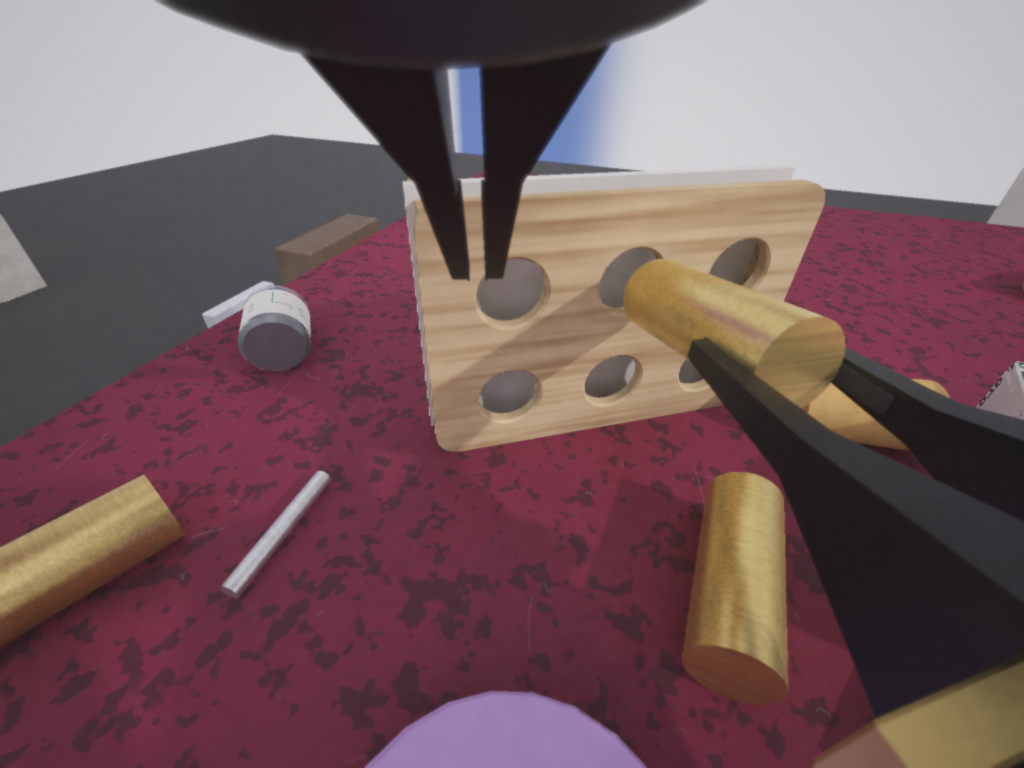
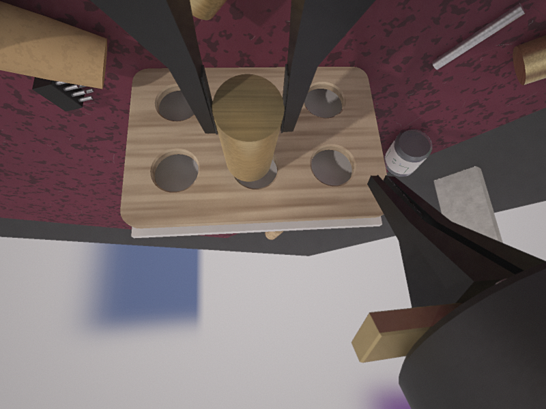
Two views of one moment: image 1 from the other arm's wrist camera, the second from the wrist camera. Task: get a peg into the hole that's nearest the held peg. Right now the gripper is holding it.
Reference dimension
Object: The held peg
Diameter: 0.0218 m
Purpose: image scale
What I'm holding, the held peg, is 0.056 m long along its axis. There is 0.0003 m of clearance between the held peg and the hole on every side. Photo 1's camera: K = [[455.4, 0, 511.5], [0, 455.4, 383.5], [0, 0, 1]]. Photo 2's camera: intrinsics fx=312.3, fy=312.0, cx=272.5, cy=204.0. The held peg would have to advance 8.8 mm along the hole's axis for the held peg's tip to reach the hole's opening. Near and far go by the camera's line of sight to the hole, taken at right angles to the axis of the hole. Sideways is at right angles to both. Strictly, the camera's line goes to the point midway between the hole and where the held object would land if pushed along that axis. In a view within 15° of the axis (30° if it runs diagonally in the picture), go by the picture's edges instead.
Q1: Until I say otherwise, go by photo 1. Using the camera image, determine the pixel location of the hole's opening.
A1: (632, 283)
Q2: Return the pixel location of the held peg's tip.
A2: (655, 294)
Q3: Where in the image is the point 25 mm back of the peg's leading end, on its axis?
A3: (705, 320)
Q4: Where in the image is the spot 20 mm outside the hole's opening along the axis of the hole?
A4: (664, 312)
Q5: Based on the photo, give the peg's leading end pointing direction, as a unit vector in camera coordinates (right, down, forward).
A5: [-0.25, -0.44, 0.86]
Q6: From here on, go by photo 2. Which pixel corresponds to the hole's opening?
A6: (255, 167)
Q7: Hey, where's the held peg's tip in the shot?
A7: (248, 159)
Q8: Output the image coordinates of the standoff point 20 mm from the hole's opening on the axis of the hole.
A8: (256, 148)
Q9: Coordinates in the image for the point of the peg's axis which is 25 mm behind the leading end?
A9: (248, 141)
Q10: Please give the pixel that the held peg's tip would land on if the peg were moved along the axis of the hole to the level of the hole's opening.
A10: (249, 167)
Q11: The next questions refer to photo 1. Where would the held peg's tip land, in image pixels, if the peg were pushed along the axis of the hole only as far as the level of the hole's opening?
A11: (641, 282)
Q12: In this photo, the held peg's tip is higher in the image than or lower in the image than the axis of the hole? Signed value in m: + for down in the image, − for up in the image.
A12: -0.0020
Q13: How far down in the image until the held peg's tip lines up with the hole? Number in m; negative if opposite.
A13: 0.0020
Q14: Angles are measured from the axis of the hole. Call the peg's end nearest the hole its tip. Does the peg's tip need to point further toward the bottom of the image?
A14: No
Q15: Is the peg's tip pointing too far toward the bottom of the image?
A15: Yes
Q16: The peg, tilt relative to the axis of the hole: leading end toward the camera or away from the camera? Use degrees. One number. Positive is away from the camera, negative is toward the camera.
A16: 7
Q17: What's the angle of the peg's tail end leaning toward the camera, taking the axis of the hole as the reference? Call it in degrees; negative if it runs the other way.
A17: 7
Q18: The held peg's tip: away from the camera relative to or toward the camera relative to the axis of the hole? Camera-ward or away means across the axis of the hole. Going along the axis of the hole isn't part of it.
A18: Away
